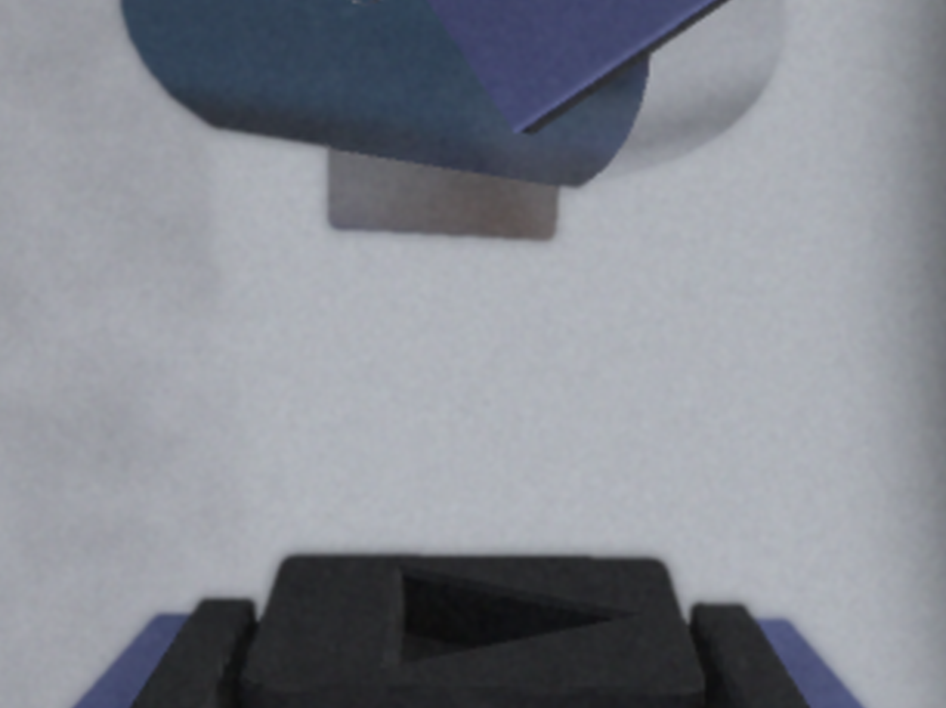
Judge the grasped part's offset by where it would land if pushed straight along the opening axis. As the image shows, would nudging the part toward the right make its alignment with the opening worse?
No

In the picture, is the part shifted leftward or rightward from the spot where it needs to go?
It's shifted leftward.

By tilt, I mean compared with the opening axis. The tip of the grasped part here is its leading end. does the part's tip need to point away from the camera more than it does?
no

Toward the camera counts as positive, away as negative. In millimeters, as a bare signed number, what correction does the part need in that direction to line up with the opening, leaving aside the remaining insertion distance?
5.4

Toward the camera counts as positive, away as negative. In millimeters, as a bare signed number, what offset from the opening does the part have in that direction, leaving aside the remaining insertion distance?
-5.4

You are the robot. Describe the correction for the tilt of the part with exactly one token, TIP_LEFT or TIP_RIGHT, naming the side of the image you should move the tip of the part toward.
TIP_RIGHT
